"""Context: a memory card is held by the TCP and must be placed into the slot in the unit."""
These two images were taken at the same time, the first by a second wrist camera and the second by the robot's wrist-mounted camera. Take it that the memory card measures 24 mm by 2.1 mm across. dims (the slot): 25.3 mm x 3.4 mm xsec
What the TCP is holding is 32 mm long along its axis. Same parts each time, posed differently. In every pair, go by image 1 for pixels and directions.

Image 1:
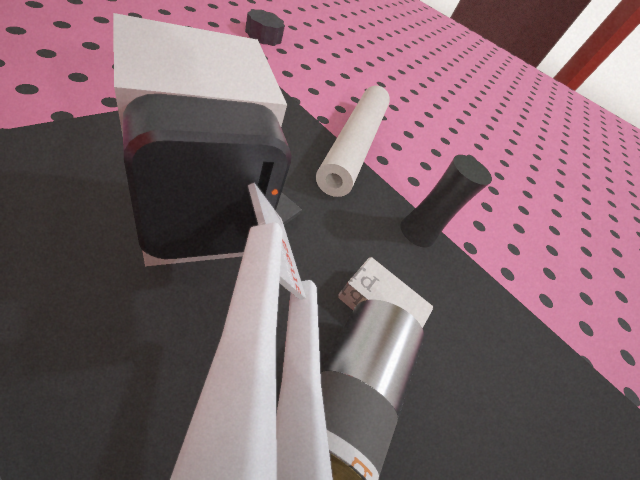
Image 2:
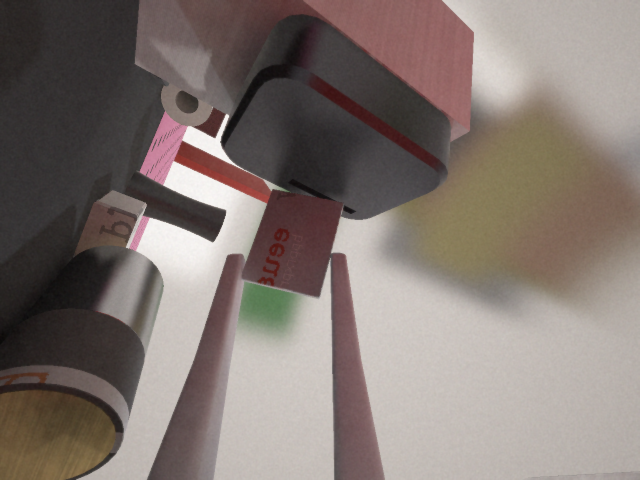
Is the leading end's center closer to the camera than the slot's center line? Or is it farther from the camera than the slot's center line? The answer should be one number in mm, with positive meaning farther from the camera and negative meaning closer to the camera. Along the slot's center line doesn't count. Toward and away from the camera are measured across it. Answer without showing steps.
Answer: 5.0

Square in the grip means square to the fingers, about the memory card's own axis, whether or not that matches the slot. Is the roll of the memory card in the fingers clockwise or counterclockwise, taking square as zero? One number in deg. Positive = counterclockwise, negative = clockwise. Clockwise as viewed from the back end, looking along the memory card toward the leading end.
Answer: 1.3

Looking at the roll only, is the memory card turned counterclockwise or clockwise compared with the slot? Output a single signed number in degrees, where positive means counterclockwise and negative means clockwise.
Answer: 34.9

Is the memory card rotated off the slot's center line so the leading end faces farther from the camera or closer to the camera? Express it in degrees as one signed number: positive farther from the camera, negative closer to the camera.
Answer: -2.8

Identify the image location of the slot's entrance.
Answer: (261, 191)

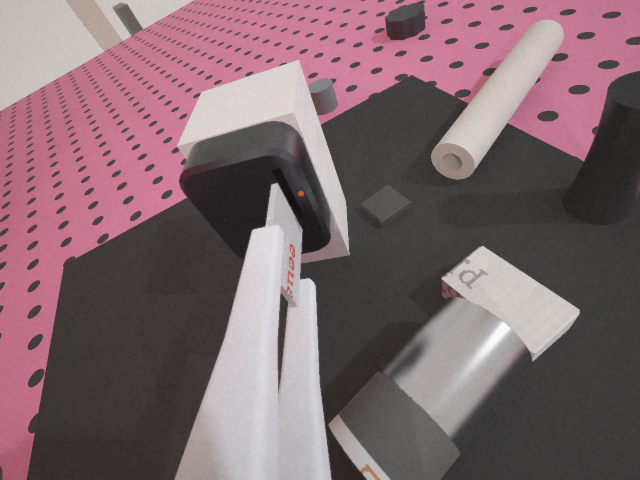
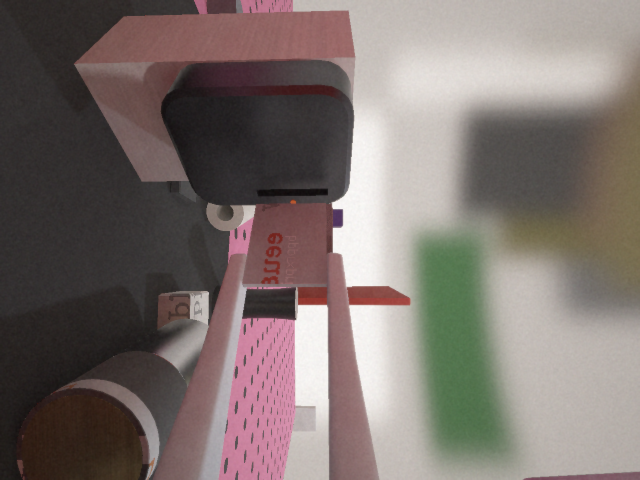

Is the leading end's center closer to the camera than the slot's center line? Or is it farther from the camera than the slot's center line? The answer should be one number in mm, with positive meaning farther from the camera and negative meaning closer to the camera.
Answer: 0.0

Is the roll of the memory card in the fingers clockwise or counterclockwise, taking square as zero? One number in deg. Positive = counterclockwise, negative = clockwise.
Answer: 0.0

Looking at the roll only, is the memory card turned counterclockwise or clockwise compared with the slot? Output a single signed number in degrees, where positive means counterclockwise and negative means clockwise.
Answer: 0.0

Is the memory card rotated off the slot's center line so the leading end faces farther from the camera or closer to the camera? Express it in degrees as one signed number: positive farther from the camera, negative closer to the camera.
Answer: 0.0

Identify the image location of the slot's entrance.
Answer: (289, 195)

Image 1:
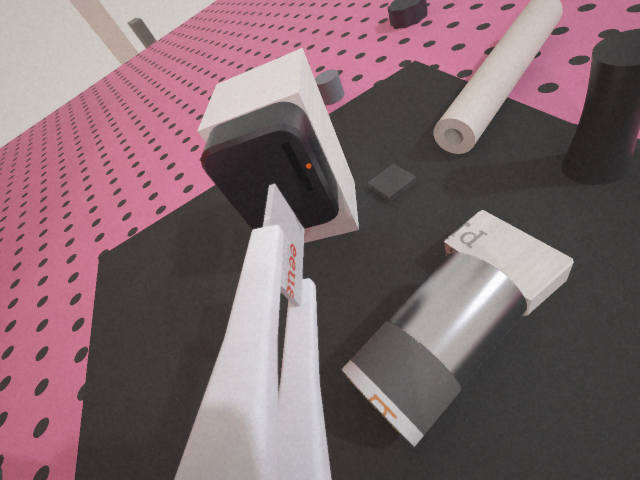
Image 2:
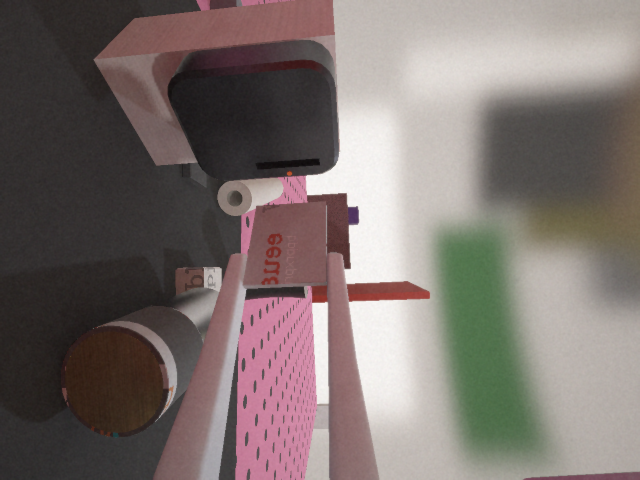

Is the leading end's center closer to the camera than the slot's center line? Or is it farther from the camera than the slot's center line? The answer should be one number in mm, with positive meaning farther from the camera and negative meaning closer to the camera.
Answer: -2.0

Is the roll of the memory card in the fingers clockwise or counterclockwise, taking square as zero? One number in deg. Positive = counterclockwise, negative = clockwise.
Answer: 4.2

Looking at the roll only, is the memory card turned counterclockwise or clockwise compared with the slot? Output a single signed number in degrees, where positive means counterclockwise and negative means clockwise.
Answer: 0.2

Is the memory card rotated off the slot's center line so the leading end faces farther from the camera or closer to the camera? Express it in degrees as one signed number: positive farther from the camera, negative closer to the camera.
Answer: 0.0

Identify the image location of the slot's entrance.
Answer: (298, 168)

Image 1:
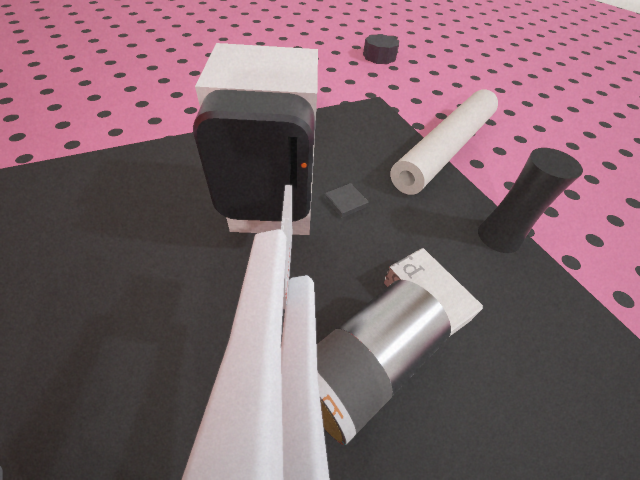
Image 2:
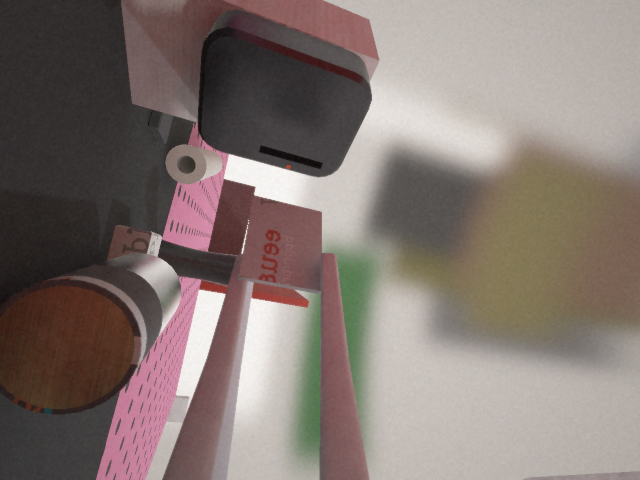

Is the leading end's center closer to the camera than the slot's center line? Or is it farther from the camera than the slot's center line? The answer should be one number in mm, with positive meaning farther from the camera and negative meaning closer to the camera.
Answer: -0.4

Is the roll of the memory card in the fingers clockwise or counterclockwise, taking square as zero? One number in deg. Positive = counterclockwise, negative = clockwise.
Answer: -20.3

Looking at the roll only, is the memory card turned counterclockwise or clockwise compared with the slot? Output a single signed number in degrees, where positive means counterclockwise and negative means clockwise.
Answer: 0.0

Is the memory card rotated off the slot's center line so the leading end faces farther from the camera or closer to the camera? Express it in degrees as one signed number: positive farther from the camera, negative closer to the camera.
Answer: 0.0

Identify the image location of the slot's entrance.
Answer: (292, 164)

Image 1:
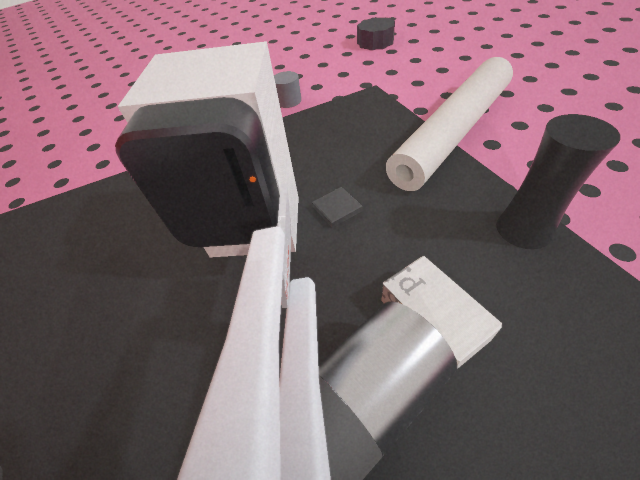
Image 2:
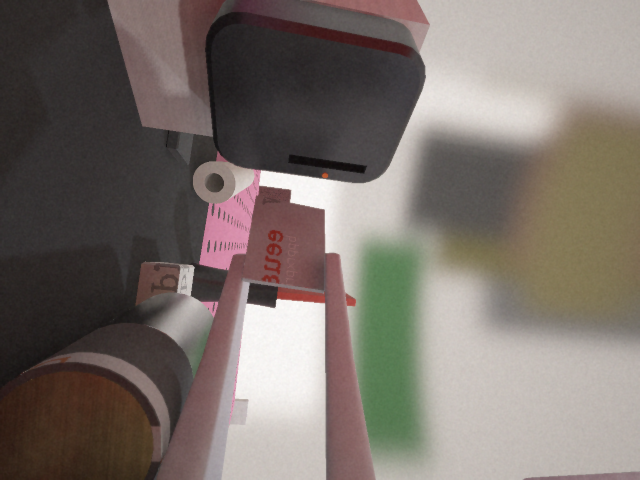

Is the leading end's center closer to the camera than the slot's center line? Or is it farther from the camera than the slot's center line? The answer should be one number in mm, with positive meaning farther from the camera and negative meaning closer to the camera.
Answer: 4.7

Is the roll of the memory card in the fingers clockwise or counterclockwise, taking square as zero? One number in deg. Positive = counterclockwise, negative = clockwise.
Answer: -17.6

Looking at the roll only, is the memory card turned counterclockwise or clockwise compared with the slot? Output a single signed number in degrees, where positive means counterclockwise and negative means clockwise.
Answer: -6.4

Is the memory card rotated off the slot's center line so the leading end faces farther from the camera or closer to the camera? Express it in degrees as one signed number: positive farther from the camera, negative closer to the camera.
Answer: 0.5

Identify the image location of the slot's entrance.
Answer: (239, 180)
